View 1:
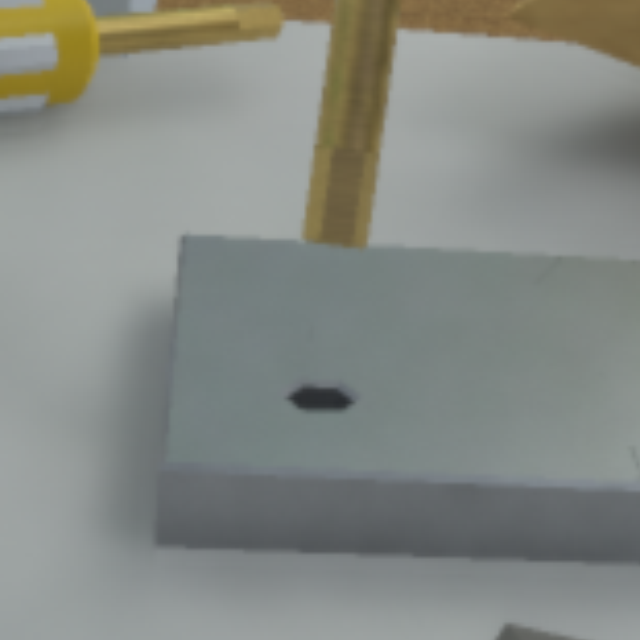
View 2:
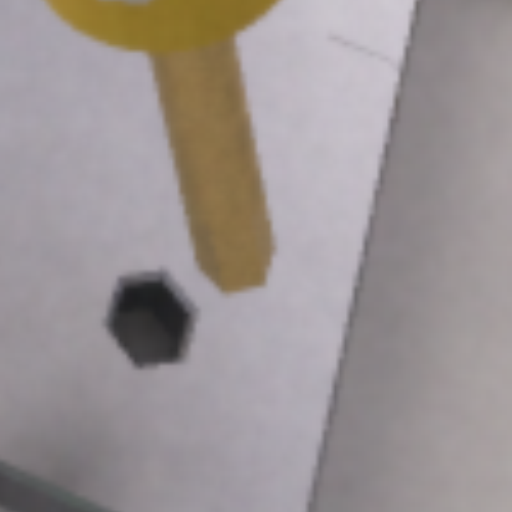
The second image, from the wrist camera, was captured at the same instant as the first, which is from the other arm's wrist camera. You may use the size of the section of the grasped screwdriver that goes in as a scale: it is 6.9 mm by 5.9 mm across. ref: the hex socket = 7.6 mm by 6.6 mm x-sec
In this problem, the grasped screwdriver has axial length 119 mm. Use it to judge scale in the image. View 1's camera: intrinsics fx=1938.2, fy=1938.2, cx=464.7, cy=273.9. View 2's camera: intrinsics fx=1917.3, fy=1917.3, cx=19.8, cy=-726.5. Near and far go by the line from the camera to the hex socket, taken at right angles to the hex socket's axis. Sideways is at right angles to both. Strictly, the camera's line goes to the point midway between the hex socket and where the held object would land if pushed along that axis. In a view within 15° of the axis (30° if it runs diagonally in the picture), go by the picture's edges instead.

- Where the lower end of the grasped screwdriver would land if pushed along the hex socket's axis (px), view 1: (320, 411)
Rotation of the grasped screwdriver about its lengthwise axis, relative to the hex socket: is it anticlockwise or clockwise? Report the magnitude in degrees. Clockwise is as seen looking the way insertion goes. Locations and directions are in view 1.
1° clockwise
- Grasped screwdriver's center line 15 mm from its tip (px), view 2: (214, 154)
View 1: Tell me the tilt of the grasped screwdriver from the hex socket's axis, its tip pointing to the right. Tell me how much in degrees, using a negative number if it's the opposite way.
-3
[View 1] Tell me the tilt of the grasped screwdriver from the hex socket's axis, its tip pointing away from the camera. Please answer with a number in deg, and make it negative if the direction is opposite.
-20
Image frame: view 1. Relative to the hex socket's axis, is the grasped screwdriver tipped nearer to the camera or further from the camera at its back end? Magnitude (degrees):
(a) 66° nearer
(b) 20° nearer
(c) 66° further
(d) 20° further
d
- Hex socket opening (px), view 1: (320, 394)
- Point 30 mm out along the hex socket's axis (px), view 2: (214, 188)
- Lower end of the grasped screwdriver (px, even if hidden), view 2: (236, 259)
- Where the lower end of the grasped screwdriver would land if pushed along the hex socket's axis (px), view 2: (194, 338)
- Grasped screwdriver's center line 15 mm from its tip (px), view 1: (354, 102)
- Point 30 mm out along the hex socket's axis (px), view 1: (341, 135)
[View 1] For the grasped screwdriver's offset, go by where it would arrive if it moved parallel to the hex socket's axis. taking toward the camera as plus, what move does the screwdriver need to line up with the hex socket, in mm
-4 mm
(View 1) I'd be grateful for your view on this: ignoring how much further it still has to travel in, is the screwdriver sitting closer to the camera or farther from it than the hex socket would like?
closer
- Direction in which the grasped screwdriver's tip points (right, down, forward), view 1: [-0.14, 0.99, 0.02]
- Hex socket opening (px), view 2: (151, 317)
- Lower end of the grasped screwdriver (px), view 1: (334, 245)
